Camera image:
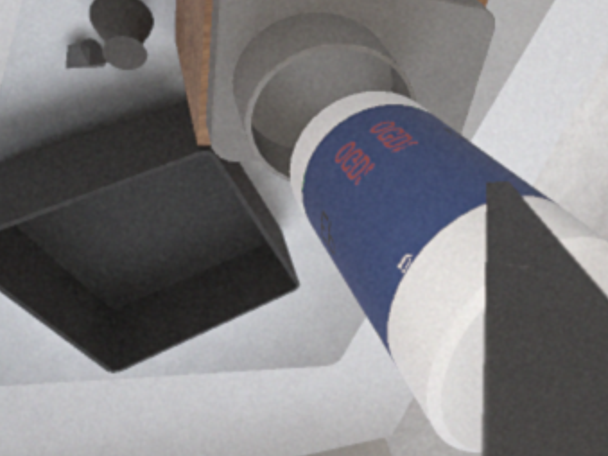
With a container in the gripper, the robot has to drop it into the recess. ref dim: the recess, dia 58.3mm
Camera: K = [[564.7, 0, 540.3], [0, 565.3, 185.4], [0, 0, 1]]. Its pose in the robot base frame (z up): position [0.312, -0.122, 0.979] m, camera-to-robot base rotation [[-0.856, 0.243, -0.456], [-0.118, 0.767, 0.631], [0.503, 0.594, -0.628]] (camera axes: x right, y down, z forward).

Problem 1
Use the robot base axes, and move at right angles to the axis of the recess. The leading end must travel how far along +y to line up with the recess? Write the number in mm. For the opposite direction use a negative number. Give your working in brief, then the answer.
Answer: Move right ≈ -3.1 mm, along [-0.95, -0.30, 0.00]
Move farther from the camera ≈ -8.4 mm, along [-0.30, 0.95, 0.00]
y: -3.1 × -0.3 + -8.4 × 0.95 = -7.0 mm
=> -7.0

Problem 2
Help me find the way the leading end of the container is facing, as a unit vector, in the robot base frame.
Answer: [0.06, 0.22, -0.97]

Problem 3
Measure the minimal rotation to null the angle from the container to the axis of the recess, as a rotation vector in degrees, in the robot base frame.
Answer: [-13, 3, 0]

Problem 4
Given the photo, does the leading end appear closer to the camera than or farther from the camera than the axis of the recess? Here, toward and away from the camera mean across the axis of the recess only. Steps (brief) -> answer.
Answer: Leading end at (370, 164), recess at (337, 121)
Gap along the axis ≈ 20.8 mm
Pushed straight in, it lands at (354, 134)
Its miss has a component of 18.6 px farther from the camera
Scale that way ≈ 2.2 px/mm
Offset = 18.6 / 2.2 = 8.5 mm
=> farther

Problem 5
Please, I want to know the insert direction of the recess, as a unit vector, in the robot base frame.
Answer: [0.00, 0.00, -1.00]

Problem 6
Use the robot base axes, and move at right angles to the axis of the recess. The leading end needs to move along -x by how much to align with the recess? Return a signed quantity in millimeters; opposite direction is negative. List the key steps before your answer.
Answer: Move right ≈ -3.1 mm, along [-0.95, -0.30, 0.00]
Move farther from the camera ≈ -8.4 mm, along [-0.30, 0.95, 0.00]
x: -3.1 × -0.95 + -8.4 × -0.3 = 5.5 mm
=> -5.5

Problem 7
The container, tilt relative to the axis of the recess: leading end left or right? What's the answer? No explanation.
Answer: left

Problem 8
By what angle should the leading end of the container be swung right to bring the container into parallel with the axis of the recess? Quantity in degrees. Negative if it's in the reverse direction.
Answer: 7

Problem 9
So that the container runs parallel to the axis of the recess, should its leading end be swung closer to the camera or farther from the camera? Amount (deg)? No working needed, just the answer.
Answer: 11° closer

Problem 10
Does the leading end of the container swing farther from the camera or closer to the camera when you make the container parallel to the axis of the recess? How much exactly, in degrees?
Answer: 11° closer
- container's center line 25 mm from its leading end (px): (397, 192)
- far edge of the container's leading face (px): (399, 216)
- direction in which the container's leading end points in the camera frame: [-0.57, -0.40, 0.72]
